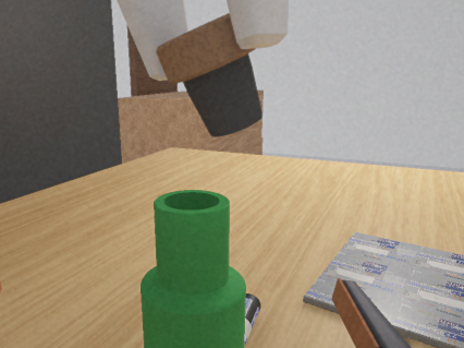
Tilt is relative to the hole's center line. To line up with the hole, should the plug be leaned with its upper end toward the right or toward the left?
Its upper end should be leaned toward the right.
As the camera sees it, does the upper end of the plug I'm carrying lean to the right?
No
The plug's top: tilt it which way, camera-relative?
Away from the camera.
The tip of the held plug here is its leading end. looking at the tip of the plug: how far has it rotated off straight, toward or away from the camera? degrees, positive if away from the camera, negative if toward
+5°
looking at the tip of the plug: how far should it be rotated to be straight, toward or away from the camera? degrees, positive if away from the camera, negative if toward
-5°
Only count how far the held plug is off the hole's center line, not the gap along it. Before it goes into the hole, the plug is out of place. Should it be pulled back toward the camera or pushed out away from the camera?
Pushed out
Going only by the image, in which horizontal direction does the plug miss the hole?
Rightward
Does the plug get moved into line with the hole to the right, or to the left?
left
